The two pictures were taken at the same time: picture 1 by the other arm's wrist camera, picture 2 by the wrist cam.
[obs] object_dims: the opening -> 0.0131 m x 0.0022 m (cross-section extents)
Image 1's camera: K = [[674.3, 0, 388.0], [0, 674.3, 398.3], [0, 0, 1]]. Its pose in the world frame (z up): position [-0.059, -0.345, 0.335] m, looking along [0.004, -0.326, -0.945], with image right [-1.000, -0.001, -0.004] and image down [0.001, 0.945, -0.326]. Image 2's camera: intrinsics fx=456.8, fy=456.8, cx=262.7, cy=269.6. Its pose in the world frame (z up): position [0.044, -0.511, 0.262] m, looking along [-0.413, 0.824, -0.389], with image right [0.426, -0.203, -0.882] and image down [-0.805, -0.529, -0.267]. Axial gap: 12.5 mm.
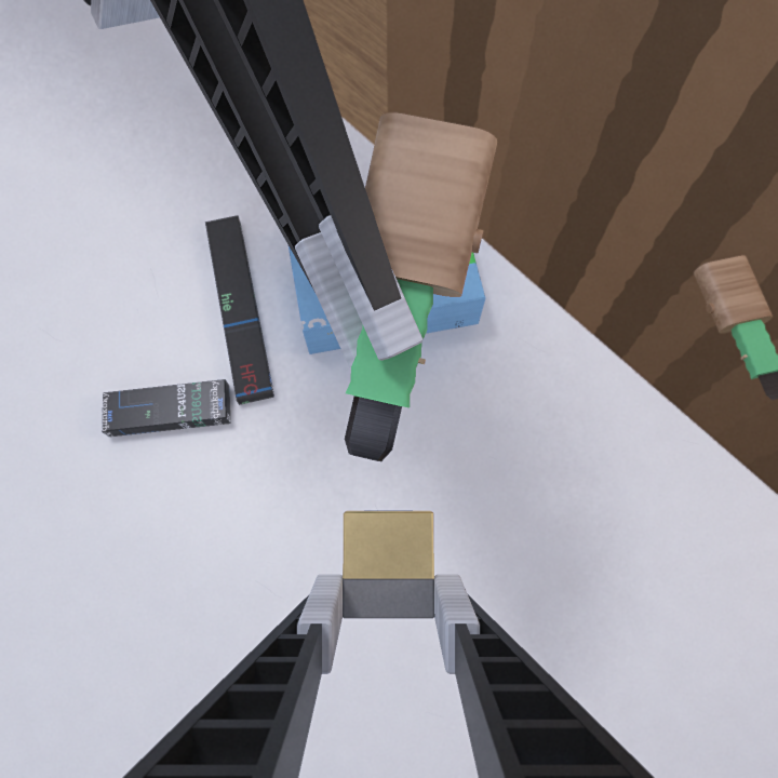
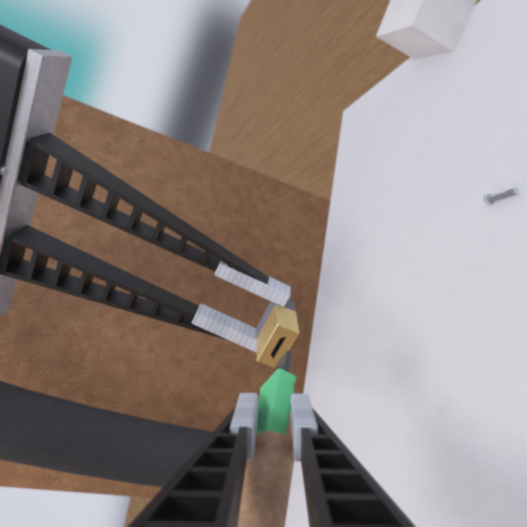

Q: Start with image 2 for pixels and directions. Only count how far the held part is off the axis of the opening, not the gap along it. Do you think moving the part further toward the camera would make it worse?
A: Yes
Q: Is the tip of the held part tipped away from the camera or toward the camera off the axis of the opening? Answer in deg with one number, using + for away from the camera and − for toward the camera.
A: -7
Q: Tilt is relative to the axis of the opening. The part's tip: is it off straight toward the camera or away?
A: Toward, by 7°.
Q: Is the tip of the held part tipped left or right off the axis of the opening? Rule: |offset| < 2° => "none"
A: right
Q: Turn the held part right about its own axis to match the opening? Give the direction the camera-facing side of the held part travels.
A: no
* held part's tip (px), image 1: (364, 458)
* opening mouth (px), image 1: (388, 510)
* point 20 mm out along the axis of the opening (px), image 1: (388, 427)
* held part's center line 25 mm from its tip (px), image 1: (387, 356)
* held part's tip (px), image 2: (283, 355)
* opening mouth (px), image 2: (277, 347)
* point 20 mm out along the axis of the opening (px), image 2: (280, 379)
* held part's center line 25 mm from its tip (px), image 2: (272, 408)
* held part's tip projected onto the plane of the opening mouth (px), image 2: (281, 336)
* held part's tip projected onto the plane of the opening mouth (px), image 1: (364, 510)
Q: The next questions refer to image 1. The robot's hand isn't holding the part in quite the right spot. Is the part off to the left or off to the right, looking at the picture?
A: It's off to the left.
